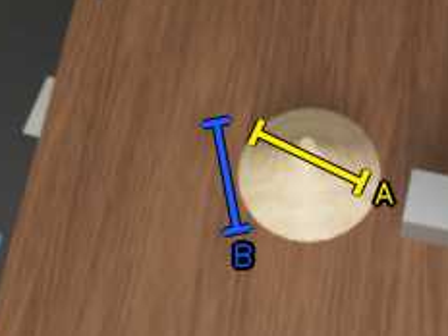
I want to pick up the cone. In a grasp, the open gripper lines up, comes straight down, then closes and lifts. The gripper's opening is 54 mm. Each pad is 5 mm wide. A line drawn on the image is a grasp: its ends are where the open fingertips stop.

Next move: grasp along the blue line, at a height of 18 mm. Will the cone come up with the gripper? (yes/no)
no
